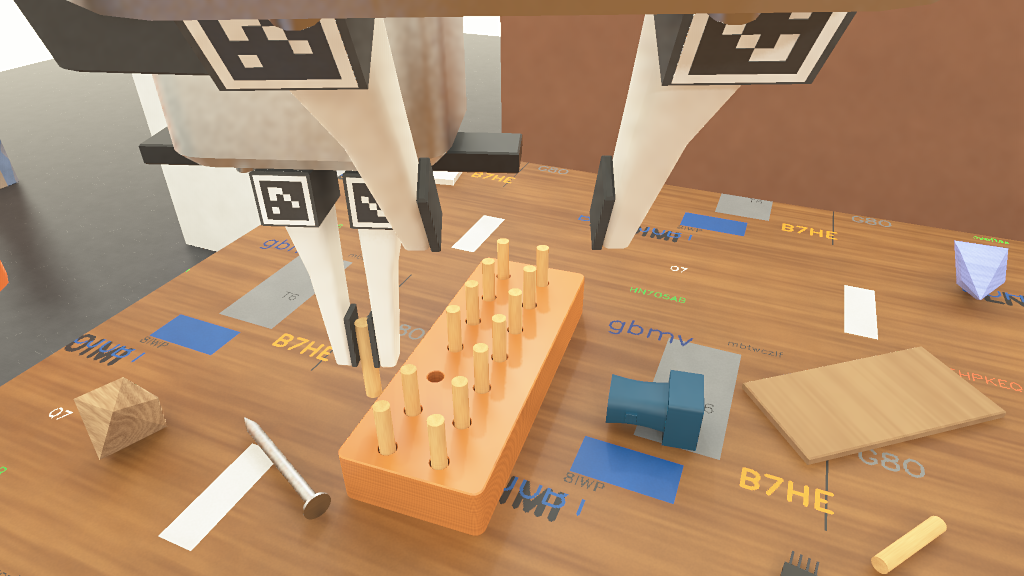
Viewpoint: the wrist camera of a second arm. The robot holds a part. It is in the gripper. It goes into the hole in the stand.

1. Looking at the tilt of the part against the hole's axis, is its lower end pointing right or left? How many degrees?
0°

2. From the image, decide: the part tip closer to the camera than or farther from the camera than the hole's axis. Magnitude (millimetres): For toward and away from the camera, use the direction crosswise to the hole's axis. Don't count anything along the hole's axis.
16.6 mm closer

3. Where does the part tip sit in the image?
(374, 392)

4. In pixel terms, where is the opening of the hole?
(435, 376)

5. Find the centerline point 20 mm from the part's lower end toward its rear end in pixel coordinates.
(367, 348)

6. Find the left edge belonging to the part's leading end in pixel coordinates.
(366, 393)

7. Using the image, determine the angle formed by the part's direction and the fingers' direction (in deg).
0

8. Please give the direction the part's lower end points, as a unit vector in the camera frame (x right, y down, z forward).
[0.00, 0.84, 0.55]

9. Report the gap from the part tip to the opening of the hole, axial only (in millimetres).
10.9

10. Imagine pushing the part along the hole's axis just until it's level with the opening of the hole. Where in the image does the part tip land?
(377, 414)
